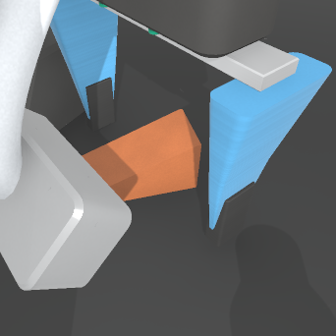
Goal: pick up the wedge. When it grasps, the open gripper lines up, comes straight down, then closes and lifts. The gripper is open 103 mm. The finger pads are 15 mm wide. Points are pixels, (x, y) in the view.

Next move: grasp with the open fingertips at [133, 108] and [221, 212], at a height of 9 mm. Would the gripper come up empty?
No
